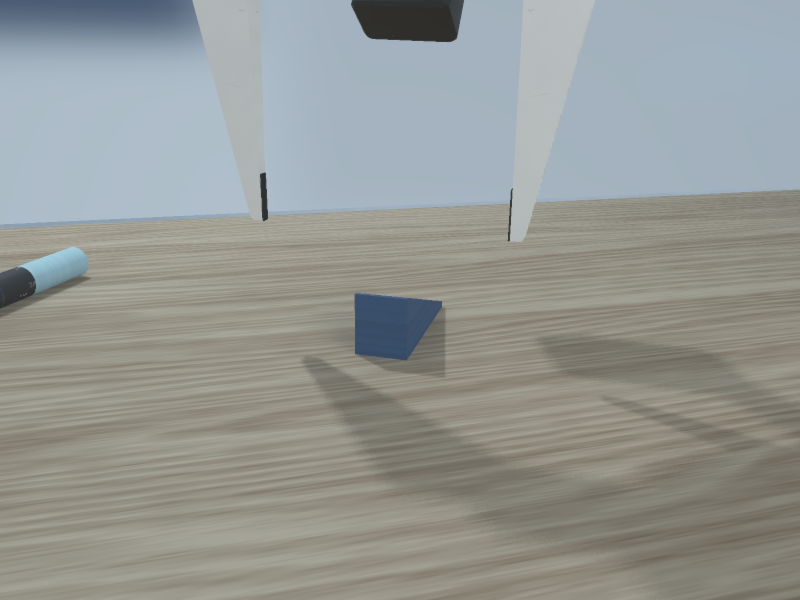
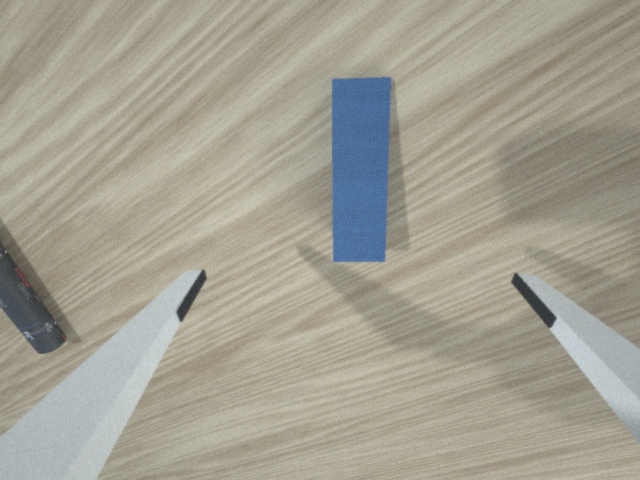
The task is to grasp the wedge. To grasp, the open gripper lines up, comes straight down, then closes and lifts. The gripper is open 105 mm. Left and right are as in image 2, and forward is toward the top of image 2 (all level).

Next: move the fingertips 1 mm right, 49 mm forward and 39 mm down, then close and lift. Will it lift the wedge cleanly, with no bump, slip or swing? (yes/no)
no
